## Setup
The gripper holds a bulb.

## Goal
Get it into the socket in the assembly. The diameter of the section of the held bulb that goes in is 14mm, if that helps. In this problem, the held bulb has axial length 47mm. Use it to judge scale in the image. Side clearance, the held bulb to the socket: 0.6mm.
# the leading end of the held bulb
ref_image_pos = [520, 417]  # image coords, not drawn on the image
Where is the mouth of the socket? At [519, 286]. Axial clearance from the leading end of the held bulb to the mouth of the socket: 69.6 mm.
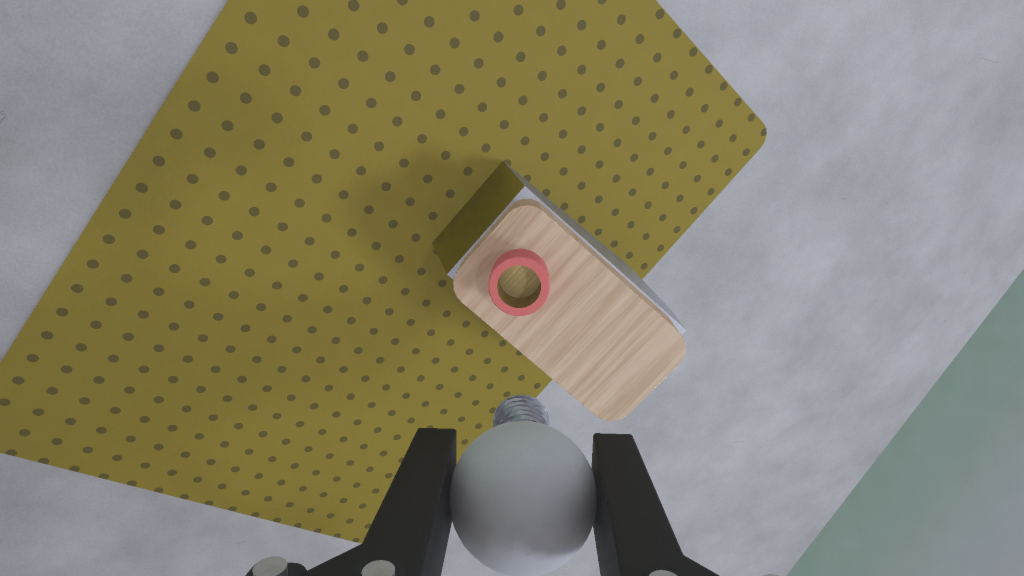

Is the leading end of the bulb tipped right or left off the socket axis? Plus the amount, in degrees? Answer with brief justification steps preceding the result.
Leading end at [520, 417]
30 mm back along its center line: [522, 491]
If it were straight, that would be at [518, 481]
The difference has a component of 5.2 px right
At about 4.88 px/mm, that's 5.2 / 4.88 = 1.1 mm
Its rear end leans asin(1.1 / 30) = 2° that way, so its leading end points left
Answer: 2° left
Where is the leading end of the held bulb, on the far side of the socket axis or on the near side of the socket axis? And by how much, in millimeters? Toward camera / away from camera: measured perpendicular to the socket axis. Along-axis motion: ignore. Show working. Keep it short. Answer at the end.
Leading end at [520, 417], socket at [519, 286]
Gap along the axis ≈ 69.6 mm
Pushed straight in, it lands at [524, 332]
Its miss has a component of 45.1 px to the far side
Scale that way ≈ 2.76 px/mm
Offset = 45.1 / 2.76 = 16.3 mm
Answer: 16.3 mm to the far side
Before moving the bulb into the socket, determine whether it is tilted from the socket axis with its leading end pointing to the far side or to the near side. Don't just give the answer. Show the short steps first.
If it were straight, the bulb would be seen about 25° from end-on
It's seen about 30° from end-on
Its rear end leans 30 - 25 = 5° to the far side, so its leading end points to the near side
Answer: near side
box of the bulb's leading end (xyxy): [493, 393, 547, 441]
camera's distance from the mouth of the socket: 22.7 cm
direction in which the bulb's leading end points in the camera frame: [0.00, -0.32, 0.95]
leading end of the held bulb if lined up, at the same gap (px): [513, 355]
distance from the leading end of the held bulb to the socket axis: 16.5 mm
